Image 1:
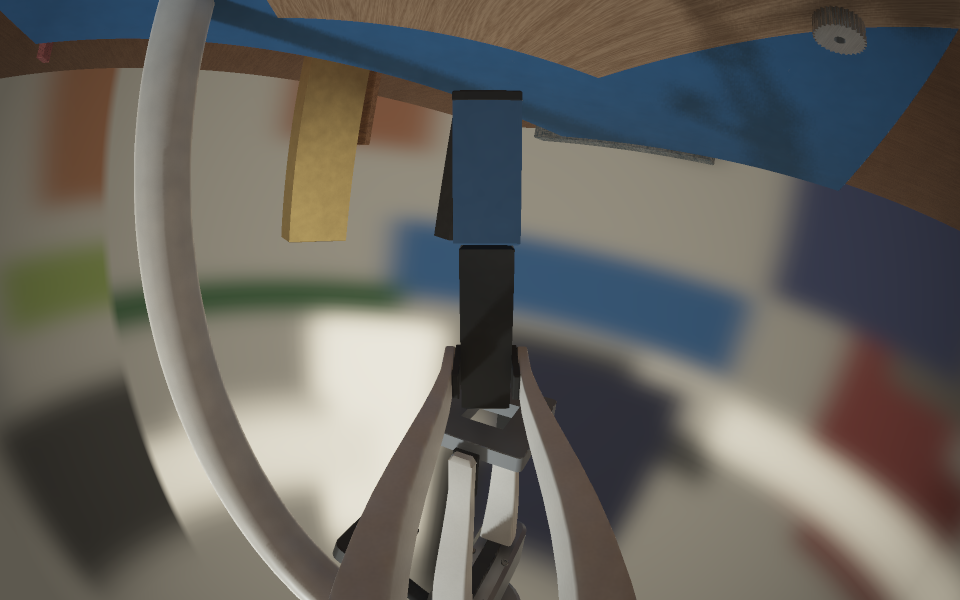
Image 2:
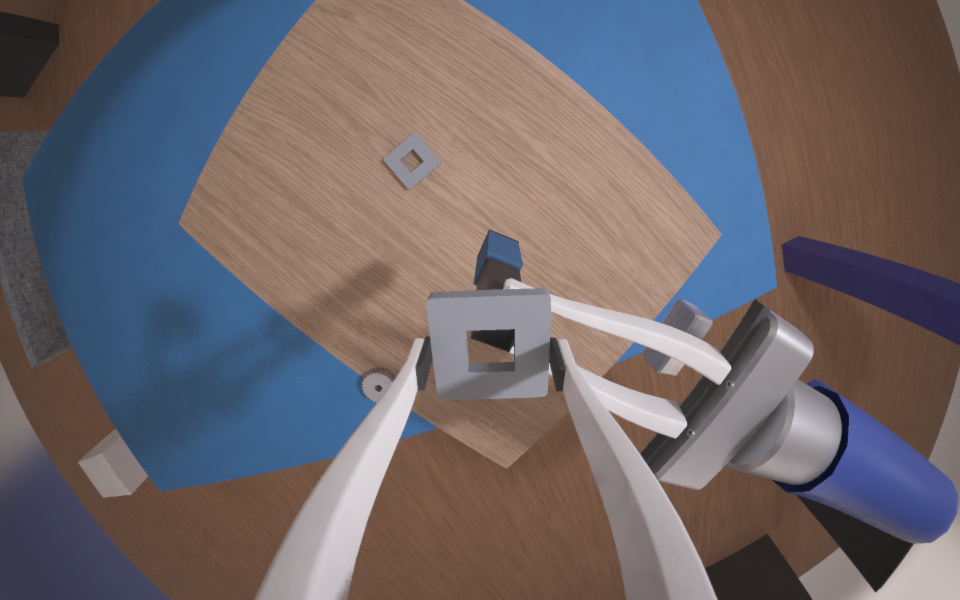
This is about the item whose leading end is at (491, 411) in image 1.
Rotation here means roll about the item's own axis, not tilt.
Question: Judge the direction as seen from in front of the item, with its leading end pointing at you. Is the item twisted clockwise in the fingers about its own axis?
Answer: yes
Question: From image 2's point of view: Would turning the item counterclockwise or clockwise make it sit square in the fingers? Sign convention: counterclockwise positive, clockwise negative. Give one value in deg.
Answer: -2
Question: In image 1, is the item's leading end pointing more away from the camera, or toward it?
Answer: toward
